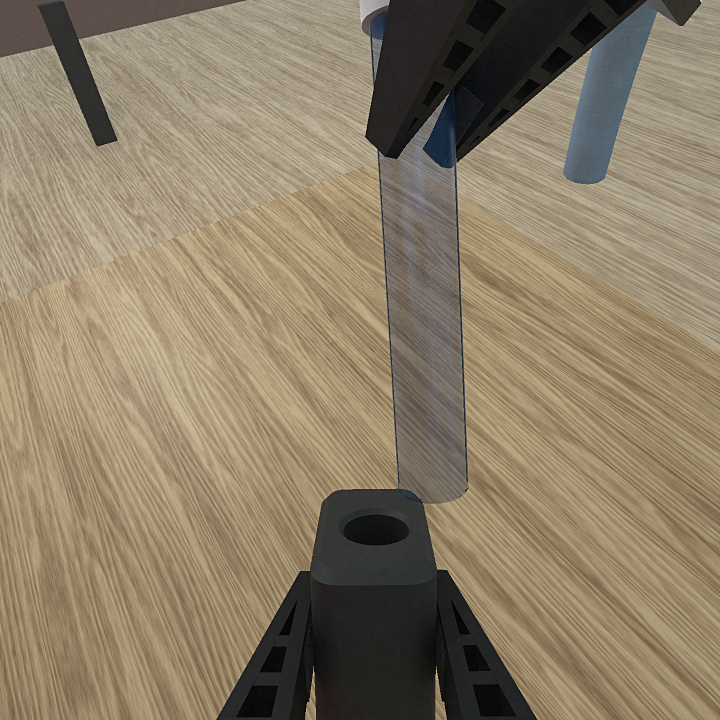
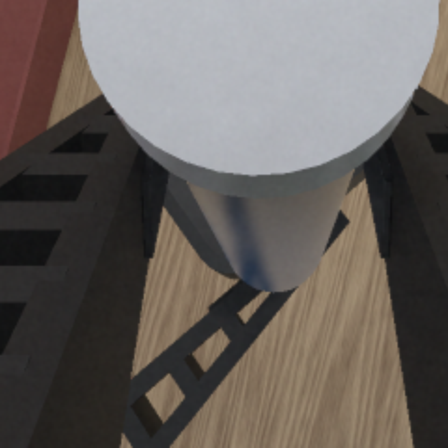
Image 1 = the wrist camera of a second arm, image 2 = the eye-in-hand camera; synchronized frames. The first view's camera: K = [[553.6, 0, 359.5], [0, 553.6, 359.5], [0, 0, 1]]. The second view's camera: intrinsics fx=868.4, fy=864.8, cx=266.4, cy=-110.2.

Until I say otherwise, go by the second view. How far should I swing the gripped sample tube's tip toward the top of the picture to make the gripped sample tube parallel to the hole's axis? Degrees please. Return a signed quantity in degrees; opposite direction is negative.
3

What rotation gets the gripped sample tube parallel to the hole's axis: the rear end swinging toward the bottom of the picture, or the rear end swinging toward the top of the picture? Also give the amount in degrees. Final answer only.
3 degrees down

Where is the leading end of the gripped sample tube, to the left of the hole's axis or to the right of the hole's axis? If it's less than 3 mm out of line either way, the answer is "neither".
neither

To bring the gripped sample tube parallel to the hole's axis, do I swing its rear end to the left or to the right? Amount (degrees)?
1 degree right

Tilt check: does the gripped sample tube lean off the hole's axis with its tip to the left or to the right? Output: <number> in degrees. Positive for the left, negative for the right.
-1

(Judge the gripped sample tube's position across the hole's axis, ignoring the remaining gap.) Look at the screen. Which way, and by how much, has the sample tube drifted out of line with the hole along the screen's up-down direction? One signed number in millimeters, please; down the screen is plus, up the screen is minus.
+17 mm

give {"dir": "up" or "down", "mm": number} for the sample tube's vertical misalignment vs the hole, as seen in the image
{"dir": "down", "mm": 17}
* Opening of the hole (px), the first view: (376,525)
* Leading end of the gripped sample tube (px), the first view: (433,489)
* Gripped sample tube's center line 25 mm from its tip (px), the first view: (427,384)
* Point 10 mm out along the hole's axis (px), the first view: (375,488)
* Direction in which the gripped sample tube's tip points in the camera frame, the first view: [0.07, 0.98, 0.18]
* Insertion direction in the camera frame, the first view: [0.02, 0.98, 0.20]
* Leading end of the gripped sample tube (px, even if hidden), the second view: (274,237)
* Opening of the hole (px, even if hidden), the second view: (271,146)
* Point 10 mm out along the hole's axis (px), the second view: (271,136)
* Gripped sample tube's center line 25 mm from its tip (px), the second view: (272,214)
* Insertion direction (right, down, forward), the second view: [0.00, 0.43, 0.90]
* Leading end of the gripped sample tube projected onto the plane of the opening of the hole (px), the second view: (273,243)
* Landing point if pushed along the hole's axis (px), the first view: (432,545)

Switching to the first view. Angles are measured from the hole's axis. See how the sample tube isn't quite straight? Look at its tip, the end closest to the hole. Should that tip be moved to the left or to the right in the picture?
Left

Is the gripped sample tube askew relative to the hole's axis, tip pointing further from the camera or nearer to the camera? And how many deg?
1 degree nearer
